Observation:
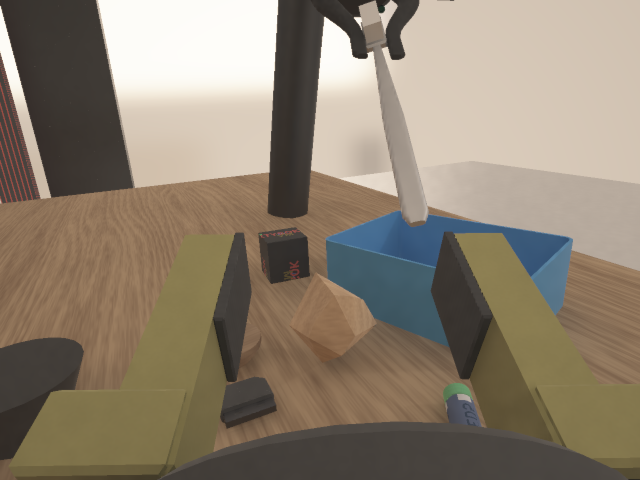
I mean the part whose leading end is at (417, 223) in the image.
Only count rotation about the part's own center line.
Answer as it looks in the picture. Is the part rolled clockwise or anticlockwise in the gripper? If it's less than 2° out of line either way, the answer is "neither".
anticlockwise

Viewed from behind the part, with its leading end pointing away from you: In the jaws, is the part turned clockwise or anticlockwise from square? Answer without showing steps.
clockwise
